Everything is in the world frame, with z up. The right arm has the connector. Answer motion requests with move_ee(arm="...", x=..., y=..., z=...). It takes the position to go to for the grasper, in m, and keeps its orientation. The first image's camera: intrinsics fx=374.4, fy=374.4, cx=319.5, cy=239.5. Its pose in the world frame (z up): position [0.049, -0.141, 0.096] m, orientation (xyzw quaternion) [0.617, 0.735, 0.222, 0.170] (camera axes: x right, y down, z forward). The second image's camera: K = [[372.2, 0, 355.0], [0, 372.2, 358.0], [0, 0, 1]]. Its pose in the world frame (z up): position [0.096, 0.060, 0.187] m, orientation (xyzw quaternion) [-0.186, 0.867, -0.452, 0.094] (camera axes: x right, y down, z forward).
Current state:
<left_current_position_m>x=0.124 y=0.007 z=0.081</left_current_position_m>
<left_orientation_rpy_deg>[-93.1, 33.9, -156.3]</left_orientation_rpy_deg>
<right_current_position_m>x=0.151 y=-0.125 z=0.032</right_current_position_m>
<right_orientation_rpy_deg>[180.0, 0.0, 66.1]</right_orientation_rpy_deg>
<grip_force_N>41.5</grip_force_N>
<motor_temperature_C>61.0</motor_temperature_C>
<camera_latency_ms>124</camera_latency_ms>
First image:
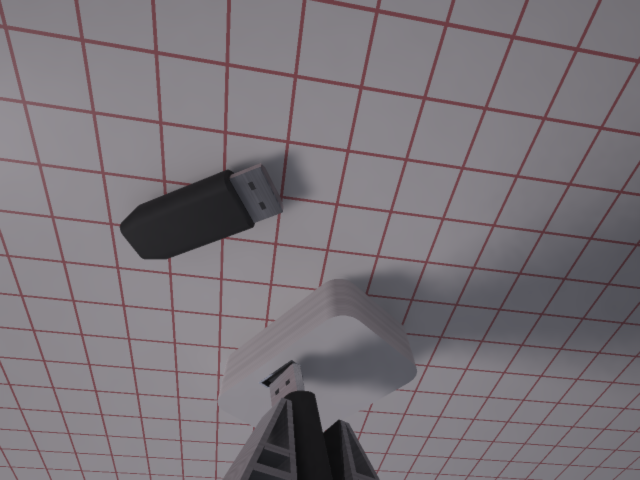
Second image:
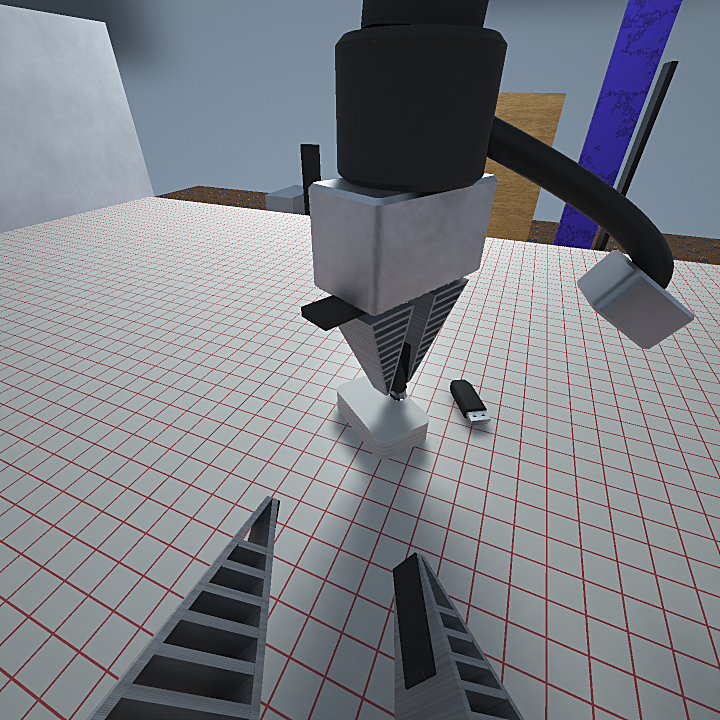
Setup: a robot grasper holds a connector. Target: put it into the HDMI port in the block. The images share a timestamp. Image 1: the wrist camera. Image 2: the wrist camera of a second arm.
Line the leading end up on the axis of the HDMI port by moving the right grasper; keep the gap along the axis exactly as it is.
move_ee(arm="right", x=0.154, y=-0.126, z=0.032)
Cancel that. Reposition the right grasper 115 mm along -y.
move_ee(arm="right", x=0.151, y=-0.240, z=0.032)
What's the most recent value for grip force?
41.5 N
